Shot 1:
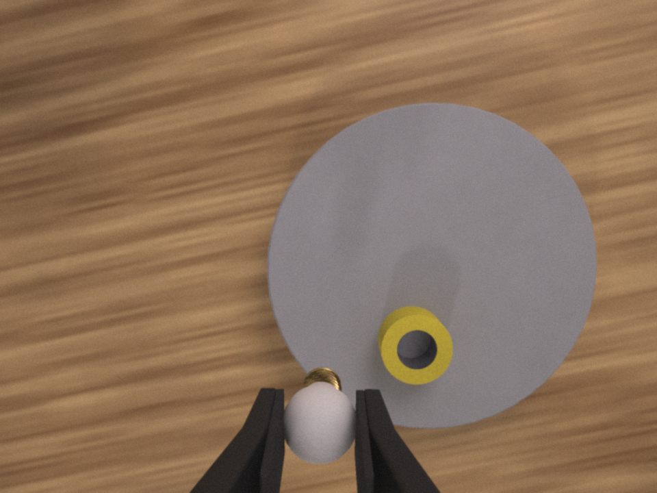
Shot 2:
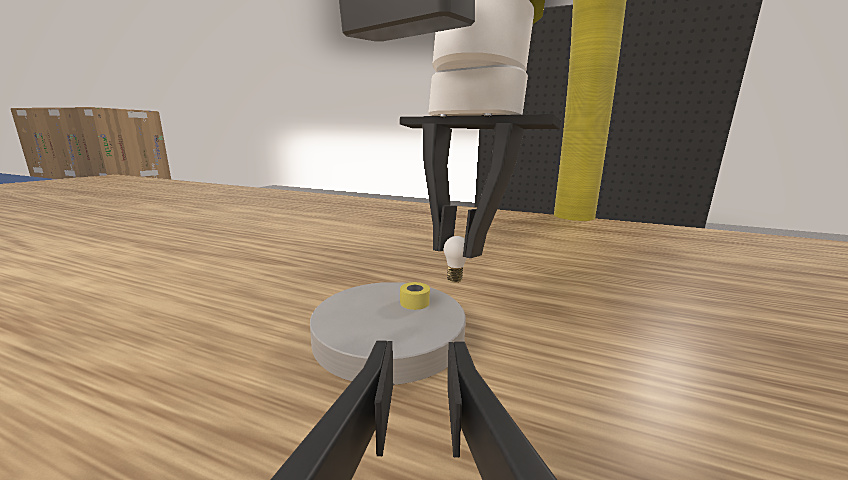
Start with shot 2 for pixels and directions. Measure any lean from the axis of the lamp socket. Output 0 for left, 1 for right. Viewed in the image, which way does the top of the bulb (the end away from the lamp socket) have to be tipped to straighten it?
0
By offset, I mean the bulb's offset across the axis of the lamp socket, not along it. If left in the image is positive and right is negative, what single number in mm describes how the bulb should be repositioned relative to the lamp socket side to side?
+30.5 mm
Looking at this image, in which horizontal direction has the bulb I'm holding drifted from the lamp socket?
To the right.
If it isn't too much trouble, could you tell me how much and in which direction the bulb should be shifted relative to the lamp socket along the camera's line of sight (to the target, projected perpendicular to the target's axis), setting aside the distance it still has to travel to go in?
9.8 mm away from the camera
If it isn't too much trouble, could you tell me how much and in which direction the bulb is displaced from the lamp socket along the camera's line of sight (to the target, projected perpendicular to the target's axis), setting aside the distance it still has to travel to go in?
9.8 mm toward the camera
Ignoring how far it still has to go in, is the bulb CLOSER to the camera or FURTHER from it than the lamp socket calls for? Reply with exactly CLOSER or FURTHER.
CLOSER
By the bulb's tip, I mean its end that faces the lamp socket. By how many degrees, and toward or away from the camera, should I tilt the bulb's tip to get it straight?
2 degrees, away from the camera.
